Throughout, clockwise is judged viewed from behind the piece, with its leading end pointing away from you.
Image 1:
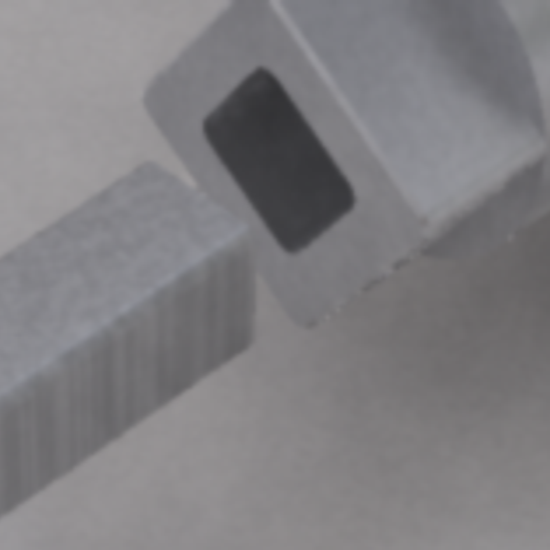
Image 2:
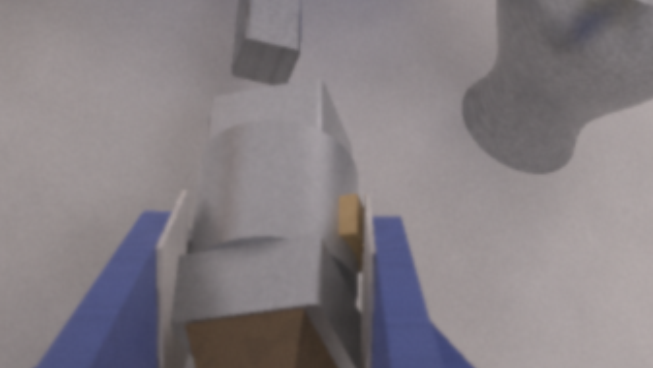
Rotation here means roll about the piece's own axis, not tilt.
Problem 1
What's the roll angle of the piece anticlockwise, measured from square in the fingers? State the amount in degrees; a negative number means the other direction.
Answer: 17
